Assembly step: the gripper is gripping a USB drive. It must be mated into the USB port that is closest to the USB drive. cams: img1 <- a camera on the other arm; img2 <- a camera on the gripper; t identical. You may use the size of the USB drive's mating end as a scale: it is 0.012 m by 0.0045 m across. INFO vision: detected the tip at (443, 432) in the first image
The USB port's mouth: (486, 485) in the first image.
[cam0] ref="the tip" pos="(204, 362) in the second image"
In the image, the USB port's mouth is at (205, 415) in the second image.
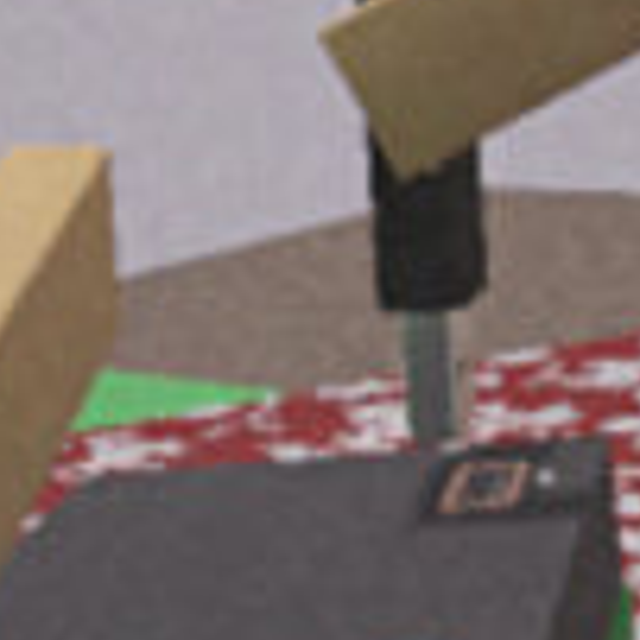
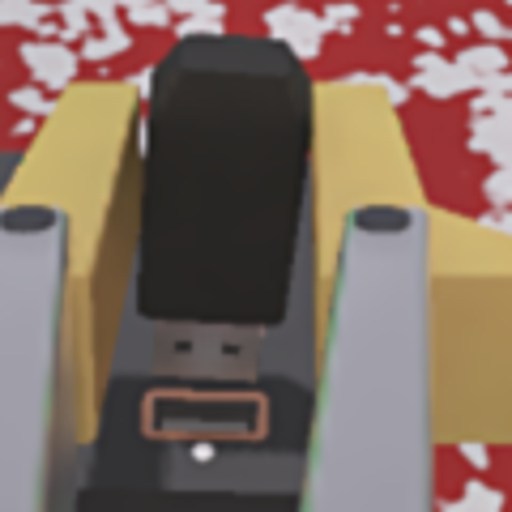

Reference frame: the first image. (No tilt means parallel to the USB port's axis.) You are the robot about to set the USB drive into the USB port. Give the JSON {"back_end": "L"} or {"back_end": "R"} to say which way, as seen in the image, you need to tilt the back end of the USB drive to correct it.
{"back_end": "L"}
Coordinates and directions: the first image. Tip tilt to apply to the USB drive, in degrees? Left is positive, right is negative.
-3°
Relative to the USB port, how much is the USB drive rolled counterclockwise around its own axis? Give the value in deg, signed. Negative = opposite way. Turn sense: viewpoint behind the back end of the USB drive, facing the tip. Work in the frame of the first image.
0
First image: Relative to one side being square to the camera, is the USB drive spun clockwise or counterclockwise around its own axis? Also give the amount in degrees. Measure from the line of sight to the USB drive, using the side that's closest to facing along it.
10 degrees clockwise
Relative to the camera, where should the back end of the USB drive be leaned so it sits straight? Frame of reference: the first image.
Toward the camera
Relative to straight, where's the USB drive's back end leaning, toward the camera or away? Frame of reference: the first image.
It's leaning away from the camera.
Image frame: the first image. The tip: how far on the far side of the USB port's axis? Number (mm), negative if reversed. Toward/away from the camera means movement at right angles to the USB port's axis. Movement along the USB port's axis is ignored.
0.4
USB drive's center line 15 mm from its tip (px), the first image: (432, 267)
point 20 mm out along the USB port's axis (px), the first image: (461, 269)
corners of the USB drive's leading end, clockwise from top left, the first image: (429, 420), (477, 417), (458, 444), (407, 446)
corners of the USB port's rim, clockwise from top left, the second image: (152, 397), (259, 399), (258, 433), (149, 431)
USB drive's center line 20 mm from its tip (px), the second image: (216, 247)
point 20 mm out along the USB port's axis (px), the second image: (205, 299)
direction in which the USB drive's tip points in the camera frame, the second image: [-0.10, 0.72, 0.68]
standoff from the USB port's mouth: 5.3 mm
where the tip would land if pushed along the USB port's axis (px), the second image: (204, 392)
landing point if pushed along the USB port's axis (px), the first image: (450, 488)
